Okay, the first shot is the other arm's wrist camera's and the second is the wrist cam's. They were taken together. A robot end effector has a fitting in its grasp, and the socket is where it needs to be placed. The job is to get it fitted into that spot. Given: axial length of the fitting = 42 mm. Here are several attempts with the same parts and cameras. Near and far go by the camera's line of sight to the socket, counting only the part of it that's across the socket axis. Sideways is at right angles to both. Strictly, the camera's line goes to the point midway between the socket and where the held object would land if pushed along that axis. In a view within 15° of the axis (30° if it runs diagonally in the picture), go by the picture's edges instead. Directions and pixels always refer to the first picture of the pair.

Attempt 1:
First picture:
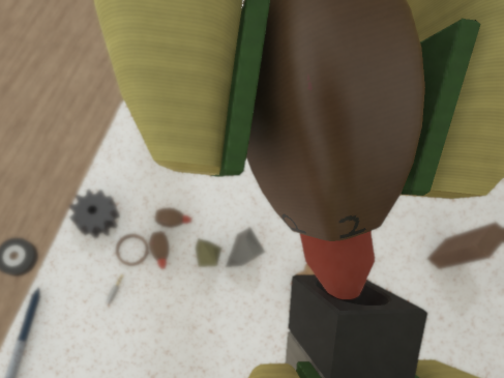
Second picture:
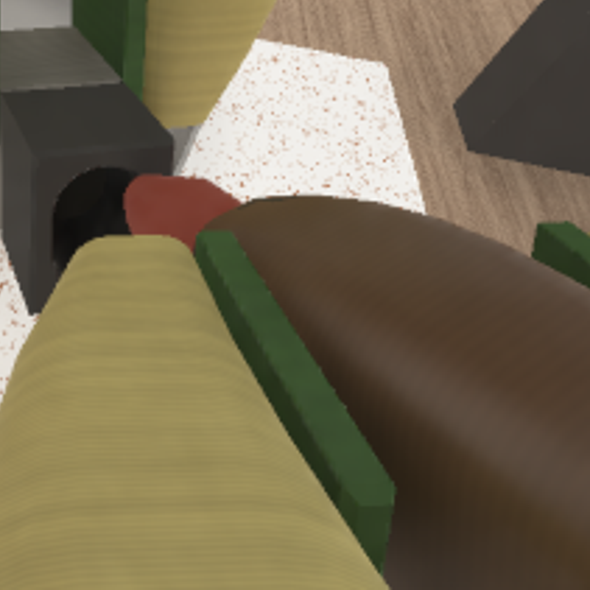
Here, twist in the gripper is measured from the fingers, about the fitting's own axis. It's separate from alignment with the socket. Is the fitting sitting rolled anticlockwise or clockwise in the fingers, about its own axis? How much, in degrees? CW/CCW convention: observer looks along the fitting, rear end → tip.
8° anticlockwise

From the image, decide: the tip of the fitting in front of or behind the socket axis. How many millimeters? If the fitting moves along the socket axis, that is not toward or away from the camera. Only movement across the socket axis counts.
4 mm in front
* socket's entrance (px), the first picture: (349, 289)

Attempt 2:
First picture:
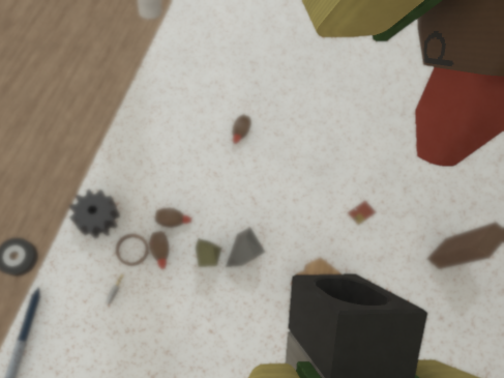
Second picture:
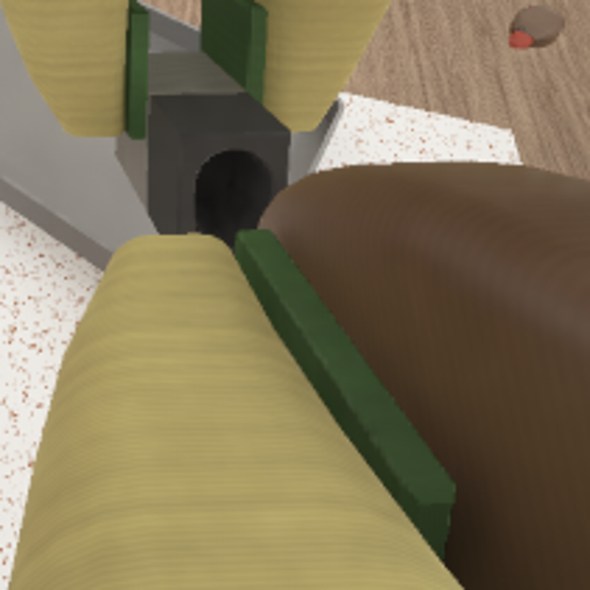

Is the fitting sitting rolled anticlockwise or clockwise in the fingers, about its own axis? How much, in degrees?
0°
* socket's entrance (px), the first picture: (349, 289)

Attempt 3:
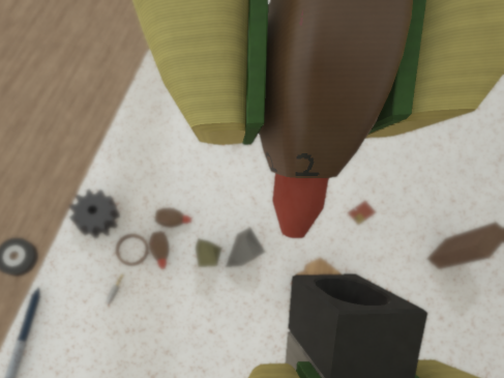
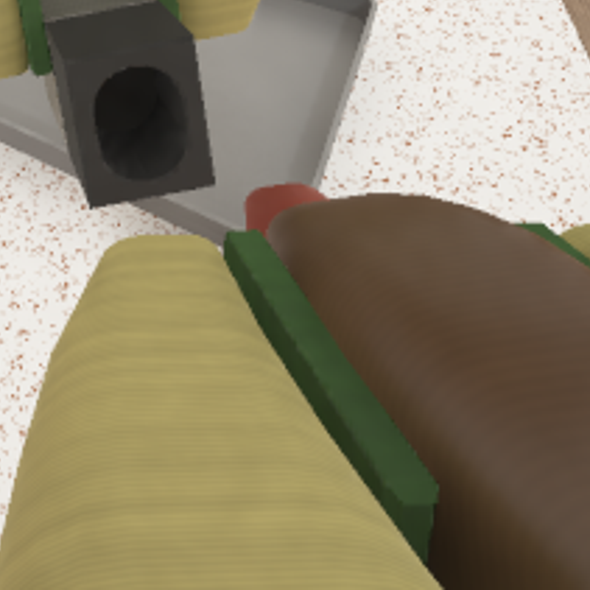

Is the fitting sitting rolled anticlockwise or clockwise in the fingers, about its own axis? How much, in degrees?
9° anticlockwise

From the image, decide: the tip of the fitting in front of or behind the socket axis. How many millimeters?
2 mm behind
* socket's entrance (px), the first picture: (349, 289)

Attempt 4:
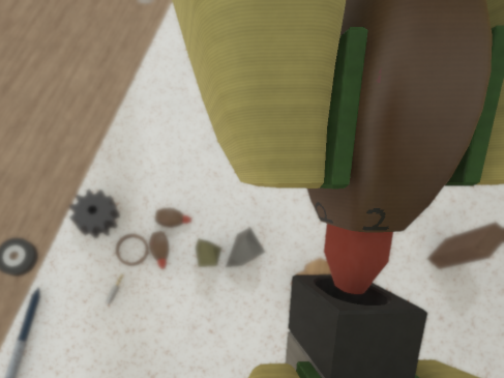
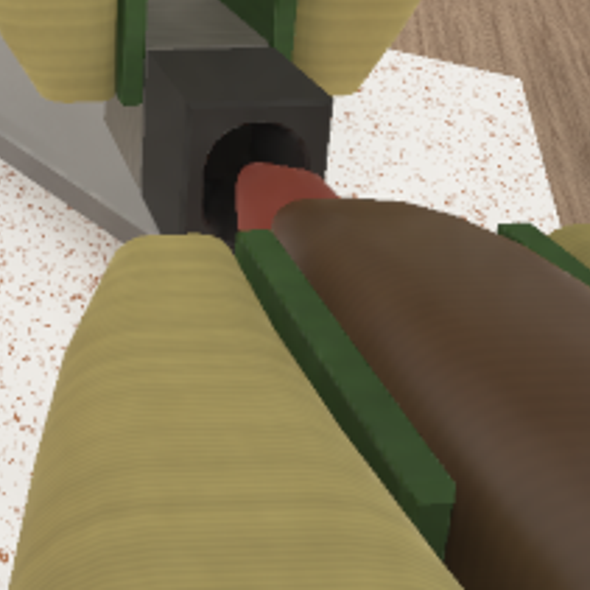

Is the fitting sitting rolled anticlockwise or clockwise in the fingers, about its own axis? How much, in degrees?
0°

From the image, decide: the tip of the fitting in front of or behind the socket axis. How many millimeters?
0 mm
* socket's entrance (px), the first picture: (349, 289)

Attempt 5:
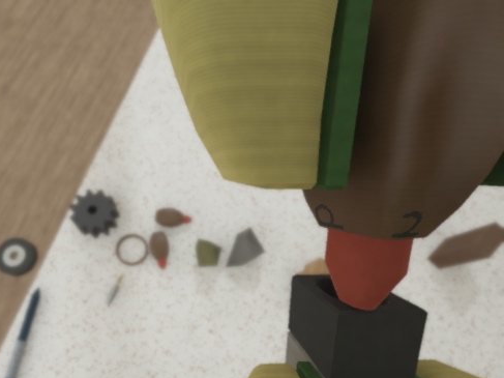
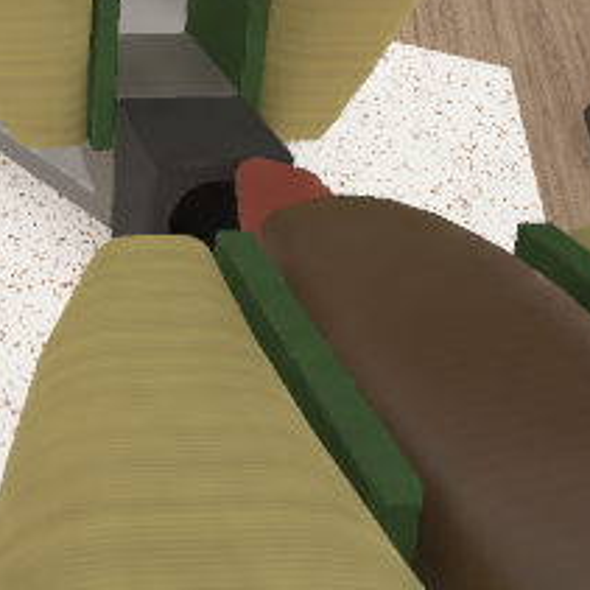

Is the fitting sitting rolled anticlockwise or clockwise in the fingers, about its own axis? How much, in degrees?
14° anticlockwise

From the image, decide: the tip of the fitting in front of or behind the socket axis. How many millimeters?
6 mm in front
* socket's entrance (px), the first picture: (349, 289)
